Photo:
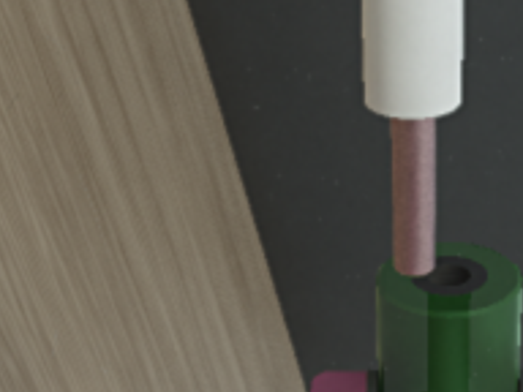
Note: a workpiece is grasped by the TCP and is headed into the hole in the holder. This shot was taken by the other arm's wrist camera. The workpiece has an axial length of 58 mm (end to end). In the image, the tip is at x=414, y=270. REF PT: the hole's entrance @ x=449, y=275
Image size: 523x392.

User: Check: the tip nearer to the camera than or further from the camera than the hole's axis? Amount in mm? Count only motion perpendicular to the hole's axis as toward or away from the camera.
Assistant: Nearer, 6.4 mm
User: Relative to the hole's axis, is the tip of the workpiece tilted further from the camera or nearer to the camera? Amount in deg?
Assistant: 0.0 degrees
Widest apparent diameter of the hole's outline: 43 px
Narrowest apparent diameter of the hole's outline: 22 px
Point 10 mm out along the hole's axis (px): x=449, y=189
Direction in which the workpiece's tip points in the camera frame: [0.00, 0.86, 0.51]
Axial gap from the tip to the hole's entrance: 4.3 mm
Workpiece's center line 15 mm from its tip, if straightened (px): x=413, y=129
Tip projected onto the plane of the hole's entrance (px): x=414, y=307
